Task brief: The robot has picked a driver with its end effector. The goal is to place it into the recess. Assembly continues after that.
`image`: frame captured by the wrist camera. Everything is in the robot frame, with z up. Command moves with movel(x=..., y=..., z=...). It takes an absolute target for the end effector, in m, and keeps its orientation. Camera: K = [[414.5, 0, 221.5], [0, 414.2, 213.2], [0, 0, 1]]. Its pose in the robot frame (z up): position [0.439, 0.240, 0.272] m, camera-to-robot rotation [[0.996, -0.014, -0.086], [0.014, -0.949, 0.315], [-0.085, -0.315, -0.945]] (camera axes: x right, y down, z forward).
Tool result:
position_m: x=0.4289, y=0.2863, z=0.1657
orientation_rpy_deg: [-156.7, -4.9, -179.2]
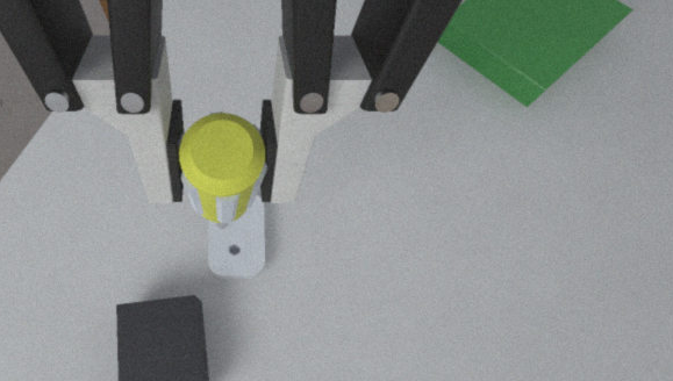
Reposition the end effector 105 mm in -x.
movel(x=0.3239, y=0.2863, z=0.1657)
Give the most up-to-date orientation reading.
[-156.7, -4.9, -179.2]
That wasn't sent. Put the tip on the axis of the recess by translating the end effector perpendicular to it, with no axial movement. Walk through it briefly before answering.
Now at x=0.4289, y=0.2863, z=0.1657
Move by x=0.0032, y=-0.0002, z=0.0000
x: 0.4289 + 0.0032 = 0.4321
y: 0.2863 - 0.0002 = 0.2861
z: 0.1657 + 0.0000 = 0.1657
Answer: movel(x=0.4321, y=0.2861, z=0.1657)
